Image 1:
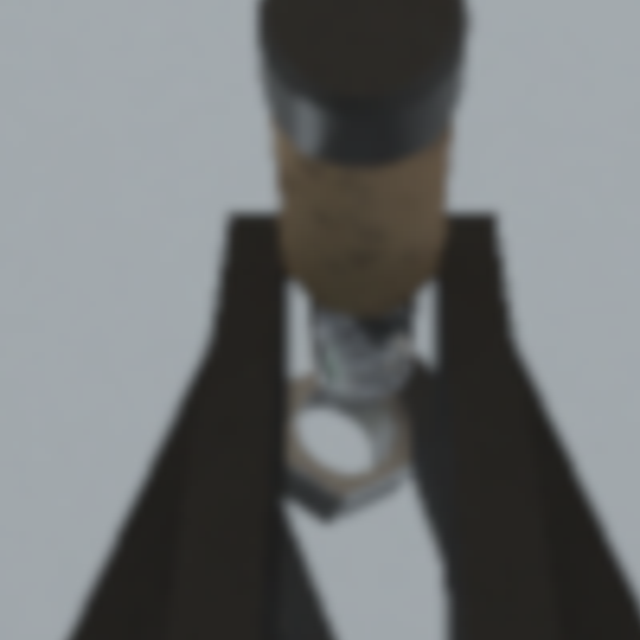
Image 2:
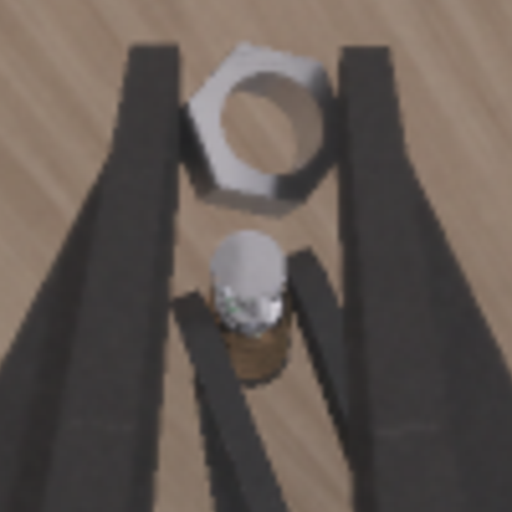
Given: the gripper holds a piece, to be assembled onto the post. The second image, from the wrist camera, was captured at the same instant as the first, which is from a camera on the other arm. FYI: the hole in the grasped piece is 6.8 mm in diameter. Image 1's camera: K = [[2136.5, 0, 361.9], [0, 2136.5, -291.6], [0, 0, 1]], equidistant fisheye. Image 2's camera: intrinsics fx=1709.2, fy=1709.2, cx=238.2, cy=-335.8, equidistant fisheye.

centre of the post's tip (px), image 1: [362, 353]
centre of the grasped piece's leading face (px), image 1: [345, 427]
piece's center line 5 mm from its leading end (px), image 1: [326, 453]
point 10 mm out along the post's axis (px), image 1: [362, 400]
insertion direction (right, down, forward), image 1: [0.00, -0.56, -0.83]
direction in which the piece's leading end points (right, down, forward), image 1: [0.28, -0.65, -0.71]
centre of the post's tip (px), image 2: [247, 263]
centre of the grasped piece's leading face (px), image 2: [247, 142]
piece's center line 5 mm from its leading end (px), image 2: [271, 123]
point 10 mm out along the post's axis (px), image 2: [247, 235]
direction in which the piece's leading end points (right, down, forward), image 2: [-0.30, 0.49, 0.82]
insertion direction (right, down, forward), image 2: [0.01, 0.53, 0.85]
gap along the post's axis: 25.9 mm
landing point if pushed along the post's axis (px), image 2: [249, 230]
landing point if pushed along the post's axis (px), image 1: [342, 312]
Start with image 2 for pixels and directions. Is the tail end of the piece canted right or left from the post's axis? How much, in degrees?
right, 18°
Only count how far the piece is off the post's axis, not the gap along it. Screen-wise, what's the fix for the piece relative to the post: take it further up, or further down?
Take it further down on the screen.
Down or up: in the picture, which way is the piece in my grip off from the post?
up
